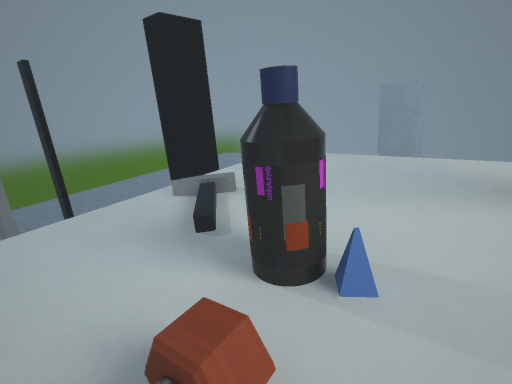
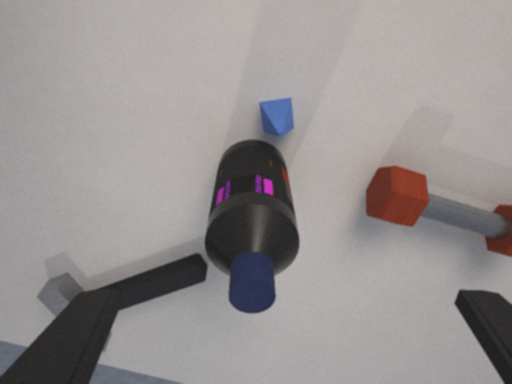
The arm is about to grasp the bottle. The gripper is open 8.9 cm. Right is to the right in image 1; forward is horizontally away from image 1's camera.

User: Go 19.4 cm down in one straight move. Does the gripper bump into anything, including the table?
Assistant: No.
